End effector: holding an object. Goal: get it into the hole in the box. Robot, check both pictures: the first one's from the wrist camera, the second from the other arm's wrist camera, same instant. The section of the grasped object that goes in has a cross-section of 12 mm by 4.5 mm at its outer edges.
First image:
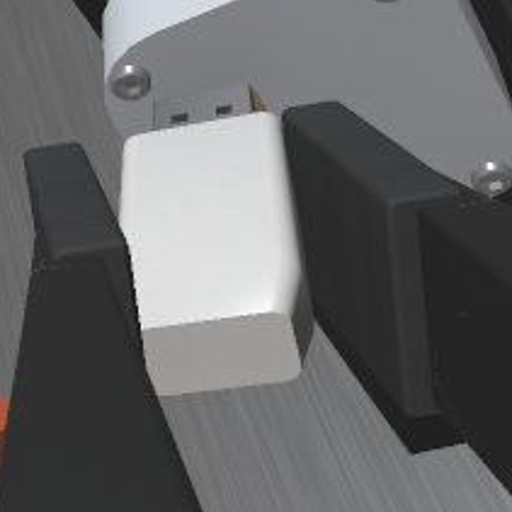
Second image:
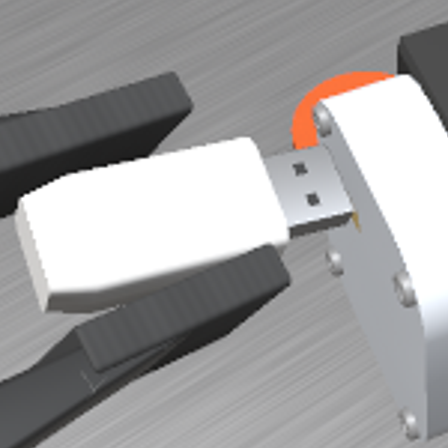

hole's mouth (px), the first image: [213, 116]
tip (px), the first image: [204, 106]
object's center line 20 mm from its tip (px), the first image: [208, 196]
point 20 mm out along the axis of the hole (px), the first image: [225, 237]
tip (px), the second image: [337, 183]
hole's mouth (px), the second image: [343, 192]
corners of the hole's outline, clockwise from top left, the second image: [328, 151], [358, 213], [359, 234], [329, 172]
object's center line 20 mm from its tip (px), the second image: [213, 212]
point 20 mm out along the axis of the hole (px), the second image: [218, 235]
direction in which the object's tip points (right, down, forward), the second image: [0.88, -0.16, 0.44]
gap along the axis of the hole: 1.0 mm
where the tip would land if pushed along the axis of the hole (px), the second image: [343, 181]
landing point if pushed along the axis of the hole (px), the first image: [203, 100]
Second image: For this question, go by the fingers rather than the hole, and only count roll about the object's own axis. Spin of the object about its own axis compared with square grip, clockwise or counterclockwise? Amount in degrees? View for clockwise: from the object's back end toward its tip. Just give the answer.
8.7° counterclockwise
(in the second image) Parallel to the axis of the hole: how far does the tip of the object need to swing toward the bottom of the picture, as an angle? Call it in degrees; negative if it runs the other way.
-5.0
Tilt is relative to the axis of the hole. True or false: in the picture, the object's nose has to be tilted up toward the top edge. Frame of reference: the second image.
True
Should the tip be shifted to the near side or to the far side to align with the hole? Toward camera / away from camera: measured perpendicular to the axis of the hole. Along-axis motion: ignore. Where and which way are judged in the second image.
far side
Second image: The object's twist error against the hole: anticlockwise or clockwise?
The twist error is clockwise.
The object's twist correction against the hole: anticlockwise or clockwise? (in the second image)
The twist correction is anticlockwise.
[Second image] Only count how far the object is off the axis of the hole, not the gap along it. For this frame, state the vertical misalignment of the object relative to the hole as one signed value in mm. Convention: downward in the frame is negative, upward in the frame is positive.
+1.7 mm
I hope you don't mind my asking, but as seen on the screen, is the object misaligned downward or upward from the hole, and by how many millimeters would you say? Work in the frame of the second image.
Upward, 1.7 mm
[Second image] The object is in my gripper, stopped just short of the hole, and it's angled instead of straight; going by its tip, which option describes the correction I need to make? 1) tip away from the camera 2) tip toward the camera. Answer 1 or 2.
2
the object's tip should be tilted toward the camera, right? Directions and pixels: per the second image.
yes
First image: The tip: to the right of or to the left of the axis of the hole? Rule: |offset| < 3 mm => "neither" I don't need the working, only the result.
neither
